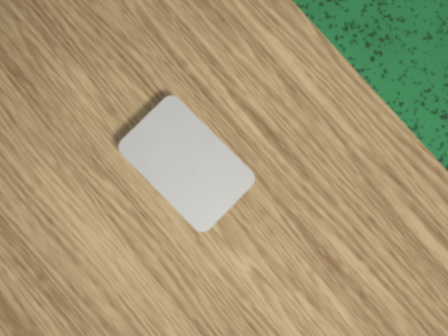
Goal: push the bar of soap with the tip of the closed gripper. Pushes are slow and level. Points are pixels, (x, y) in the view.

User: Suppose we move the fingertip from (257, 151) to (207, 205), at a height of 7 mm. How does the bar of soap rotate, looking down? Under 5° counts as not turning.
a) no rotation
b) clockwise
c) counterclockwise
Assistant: b
